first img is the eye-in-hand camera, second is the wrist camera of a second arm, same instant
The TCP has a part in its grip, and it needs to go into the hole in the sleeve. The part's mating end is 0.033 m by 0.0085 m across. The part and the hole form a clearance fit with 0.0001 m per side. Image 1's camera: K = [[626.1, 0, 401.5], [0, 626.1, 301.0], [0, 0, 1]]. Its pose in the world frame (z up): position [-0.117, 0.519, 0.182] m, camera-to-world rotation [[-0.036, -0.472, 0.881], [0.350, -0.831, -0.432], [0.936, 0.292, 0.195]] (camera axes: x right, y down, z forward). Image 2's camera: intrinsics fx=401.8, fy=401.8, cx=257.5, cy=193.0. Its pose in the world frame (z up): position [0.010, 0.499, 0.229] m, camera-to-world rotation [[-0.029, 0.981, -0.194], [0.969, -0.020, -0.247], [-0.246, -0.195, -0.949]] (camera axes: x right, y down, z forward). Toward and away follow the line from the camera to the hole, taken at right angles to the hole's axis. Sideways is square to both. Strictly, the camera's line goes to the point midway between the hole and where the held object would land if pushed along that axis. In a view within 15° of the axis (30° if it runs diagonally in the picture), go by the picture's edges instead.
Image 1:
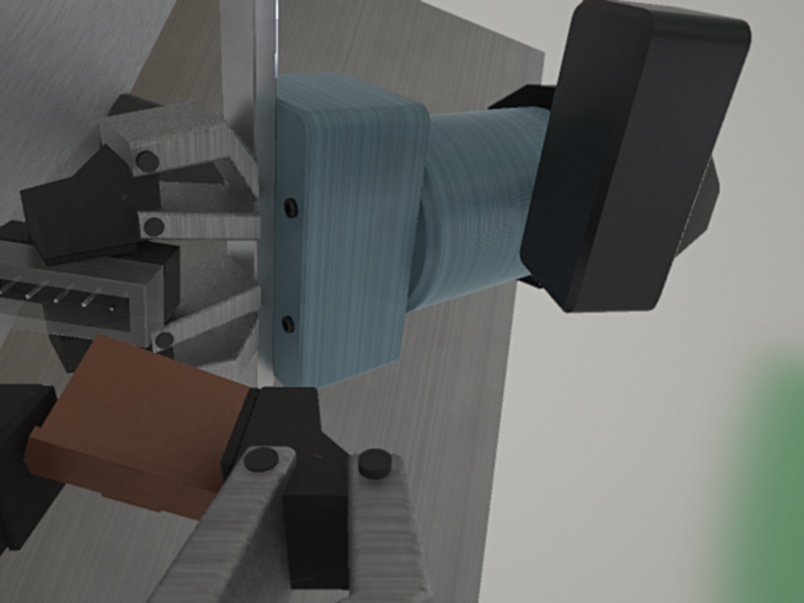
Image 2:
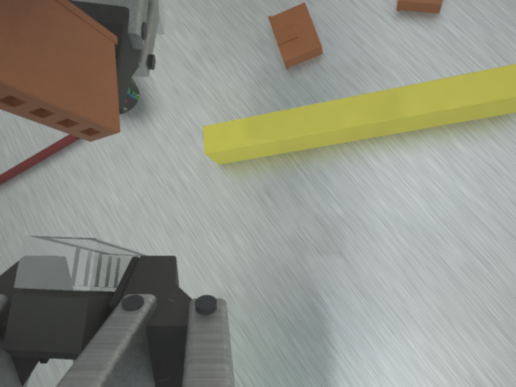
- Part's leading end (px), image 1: [182, 378]
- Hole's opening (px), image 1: [52, 304]
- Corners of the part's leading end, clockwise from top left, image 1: [98, 331], [272, 393], [257, 419], [89, 362]
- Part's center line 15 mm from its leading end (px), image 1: [157, 440]
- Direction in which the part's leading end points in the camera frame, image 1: [0.01, -0.61, 0.79]
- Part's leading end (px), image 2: [41, 113]
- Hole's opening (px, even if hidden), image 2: [101, 247]
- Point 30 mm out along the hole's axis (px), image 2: [116, 139]
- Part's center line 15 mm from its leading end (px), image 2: [40, 42]
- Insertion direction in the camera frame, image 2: [-0.04, 0.97, -0.25]
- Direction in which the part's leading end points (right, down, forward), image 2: [0.14, 0.97, -0.22]
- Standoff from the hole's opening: 21.0 mm
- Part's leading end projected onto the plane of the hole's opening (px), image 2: [20, 224]
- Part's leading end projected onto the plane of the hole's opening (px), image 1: [214, 324]
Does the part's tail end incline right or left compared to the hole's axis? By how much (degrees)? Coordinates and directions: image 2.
10° left
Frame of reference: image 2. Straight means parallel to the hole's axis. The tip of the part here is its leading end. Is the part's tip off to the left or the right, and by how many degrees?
The right, 10°
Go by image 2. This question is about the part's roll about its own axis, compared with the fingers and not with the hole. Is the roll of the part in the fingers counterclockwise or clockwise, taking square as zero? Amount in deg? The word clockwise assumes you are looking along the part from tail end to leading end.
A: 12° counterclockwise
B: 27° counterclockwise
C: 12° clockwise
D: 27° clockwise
D
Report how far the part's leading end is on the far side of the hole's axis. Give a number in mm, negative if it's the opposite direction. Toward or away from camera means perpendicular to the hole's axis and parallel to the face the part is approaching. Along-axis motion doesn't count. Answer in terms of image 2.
-31.1
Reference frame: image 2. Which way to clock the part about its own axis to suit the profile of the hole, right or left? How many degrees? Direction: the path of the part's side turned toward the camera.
19° right
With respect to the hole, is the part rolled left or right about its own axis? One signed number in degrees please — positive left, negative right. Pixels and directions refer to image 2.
19
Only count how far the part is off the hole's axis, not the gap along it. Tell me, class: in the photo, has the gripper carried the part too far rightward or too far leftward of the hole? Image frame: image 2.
It has carried it too far leftward.
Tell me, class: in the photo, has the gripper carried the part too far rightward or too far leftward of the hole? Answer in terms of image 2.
It has carried it too far leftward.
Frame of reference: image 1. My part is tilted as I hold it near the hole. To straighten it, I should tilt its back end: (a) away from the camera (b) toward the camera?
b
